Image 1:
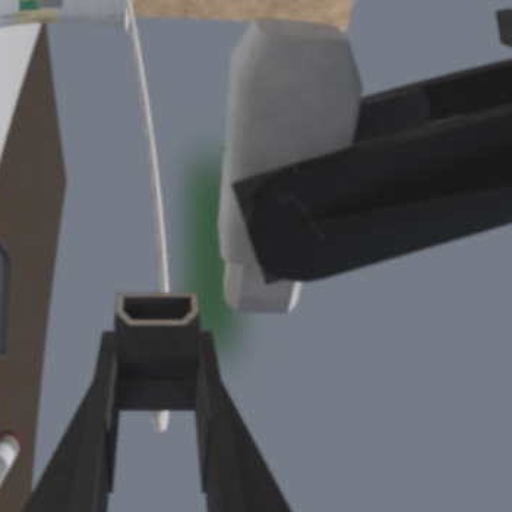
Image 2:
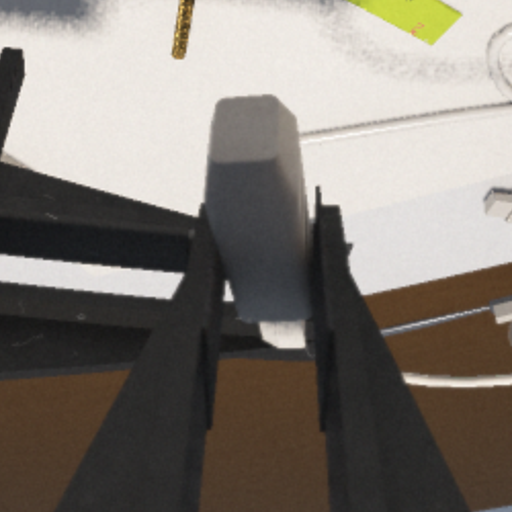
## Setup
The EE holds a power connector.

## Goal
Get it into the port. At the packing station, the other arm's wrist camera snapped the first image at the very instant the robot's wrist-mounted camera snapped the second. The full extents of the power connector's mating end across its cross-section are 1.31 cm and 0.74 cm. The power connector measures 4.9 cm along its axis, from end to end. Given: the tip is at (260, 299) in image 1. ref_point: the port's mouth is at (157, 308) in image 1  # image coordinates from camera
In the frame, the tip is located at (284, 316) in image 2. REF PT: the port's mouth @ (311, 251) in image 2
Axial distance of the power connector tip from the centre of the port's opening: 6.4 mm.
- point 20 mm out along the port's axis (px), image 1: (157, 216)
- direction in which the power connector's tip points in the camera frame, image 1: [0.00, 0.71, 0.70]
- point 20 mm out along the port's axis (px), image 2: (317, 187)
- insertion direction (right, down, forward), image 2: [-0.03, 0.65, 0.76]
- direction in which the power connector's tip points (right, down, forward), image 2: [0.11, 0.64, 0.76]
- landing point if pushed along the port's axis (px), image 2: (283, 333)
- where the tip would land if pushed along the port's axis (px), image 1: (256, 327)
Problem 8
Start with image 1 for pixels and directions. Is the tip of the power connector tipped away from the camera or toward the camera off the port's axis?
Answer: away
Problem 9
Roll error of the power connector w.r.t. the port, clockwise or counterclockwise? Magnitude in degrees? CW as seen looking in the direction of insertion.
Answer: clockwise, 2 deg
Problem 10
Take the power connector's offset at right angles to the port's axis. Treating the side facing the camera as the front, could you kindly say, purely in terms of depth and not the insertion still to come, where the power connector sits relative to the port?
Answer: In front of it
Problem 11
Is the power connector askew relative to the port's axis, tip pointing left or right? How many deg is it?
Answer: left, 1 deg
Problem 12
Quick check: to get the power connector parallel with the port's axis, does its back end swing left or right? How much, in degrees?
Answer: left, 1 deg
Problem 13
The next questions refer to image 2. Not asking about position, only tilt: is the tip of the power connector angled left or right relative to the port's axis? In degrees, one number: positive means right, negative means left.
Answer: 8
